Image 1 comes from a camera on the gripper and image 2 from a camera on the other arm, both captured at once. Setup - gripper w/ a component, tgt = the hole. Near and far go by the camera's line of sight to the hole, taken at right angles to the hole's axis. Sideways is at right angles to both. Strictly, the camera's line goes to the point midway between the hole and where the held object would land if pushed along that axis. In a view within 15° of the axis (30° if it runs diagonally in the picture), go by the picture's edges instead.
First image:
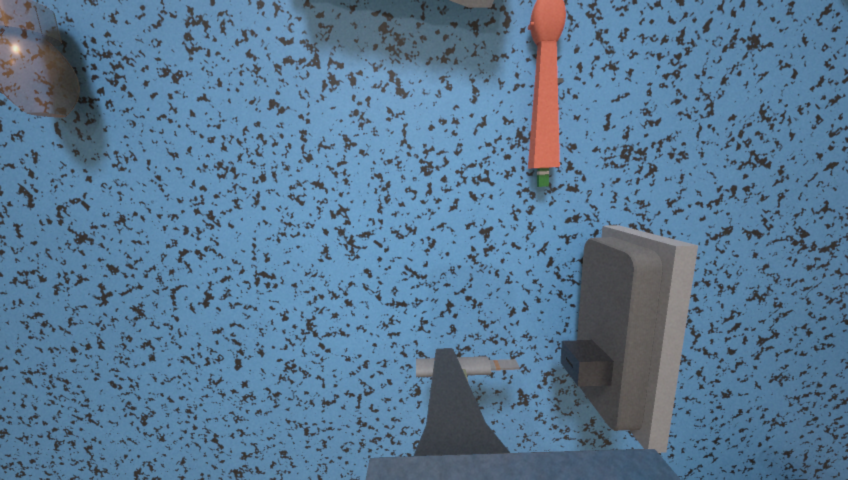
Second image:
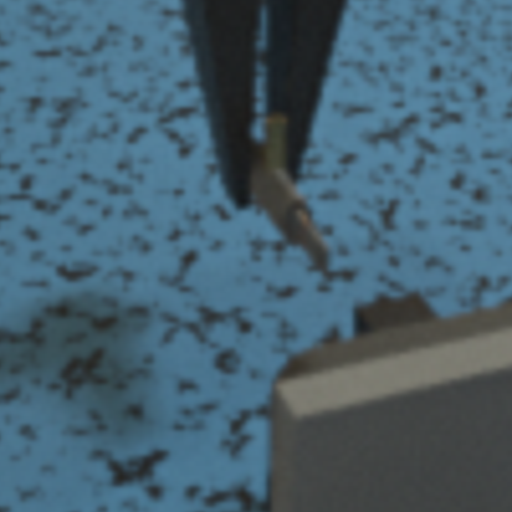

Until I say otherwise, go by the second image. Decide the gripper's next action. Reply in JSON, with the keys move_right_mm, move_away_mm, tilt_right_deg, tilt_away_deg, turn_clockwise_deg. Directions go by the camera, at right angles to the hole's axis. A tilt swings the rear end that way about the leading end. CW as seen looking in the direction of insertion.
{"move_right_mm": 0.0, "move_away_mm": 0.0, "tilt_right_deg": 0, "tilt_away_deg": 0, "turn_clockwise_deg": 0}
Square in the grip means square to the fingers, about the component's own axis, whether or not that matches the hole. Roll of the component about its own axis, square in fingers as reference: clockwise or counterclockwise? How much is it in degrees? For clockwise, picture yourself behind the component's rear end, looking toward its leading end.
Hard to tell from this view: probably between 5° clockwise and 27° counterclockwise. I'd look again from closer, or from another side.
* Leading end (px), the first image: (517, 364)
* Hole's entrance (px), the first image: (569, 362)
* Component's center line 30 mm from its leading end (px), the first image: (436, 367)
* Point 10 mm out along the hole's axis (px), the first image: (542, 363)
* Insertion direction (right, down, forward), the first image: [1.00, -0.04, -0.01]
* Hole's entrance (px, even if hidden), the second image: (383, 339)
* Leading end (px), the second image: (326, 262)
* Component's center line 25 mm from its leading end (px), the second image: (261, 176)
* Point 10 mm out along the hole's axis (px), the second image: (352, 297)
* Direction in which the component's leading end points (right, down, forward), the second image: [0.36, 0.67, -0.64]
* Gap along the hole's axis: 19 mm
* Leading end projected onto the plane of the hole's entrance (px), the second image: (383, 339)
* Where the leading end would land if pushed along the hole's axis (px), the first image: (569, 362)
